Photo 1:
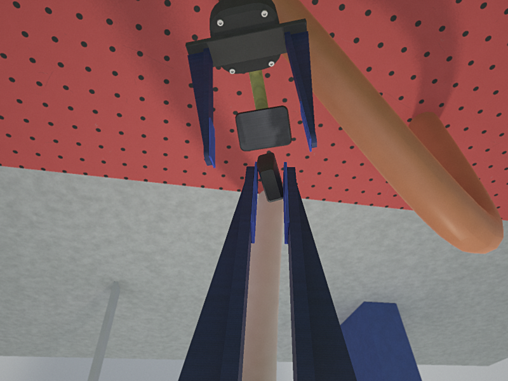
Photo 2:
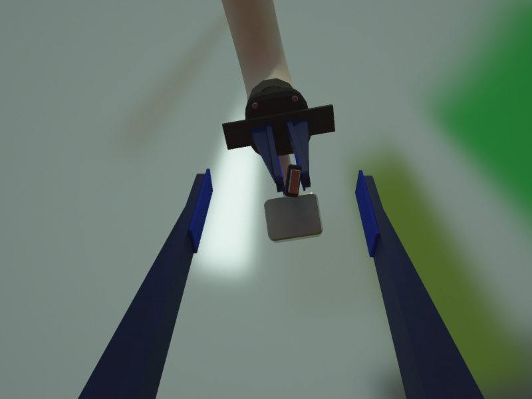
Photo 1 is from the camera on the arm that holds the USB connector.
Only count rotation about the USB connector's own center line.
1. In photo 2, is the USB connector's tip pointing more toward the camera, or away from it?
toward
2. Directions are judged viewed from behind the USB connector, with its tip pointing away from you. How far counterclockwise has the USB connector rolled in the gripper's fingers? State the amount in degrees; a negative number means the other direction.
17
